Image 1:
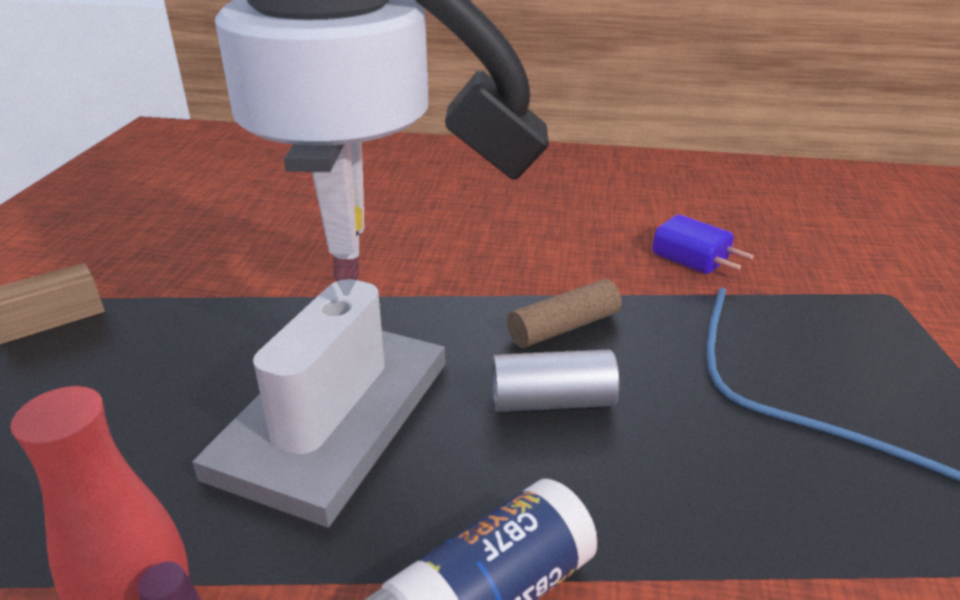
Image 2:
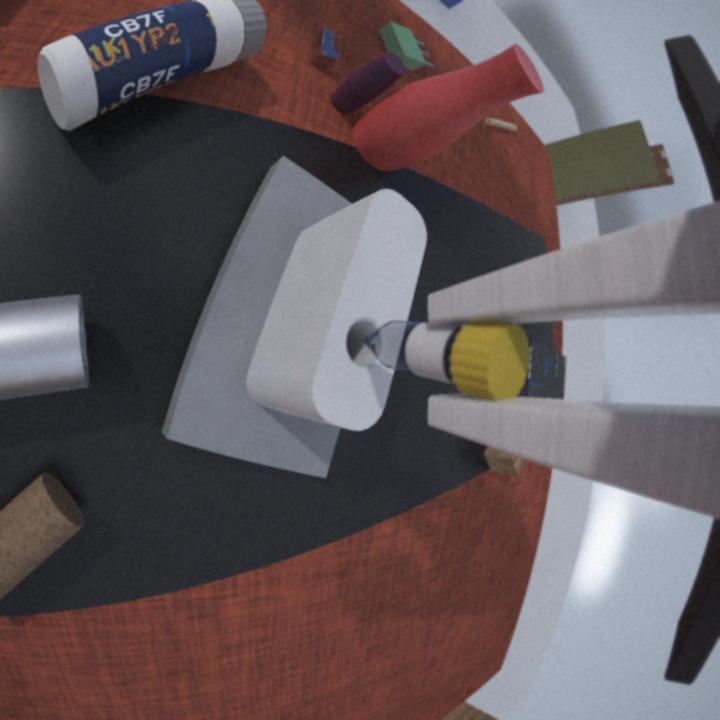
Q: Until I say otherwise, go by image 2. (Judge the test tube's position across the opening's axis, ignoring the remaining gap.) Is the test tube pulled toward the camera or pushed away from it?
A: pulled

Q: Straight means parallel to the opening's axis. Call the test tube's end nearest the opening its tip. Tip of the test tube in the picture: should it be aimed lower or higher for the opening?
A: lower

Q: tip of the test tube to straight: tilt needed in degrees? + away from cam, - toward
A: -5°

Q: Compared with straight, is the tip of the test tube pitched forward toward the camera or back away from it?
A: The tip is pitched back away from the camera.

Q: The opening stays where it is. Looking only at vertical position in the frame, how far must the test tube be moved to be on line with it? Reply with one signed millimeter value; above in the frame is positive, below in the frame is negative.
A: -0.9 mm

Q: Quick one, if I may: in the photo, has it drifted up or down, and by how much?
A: Up, 0.9 mm
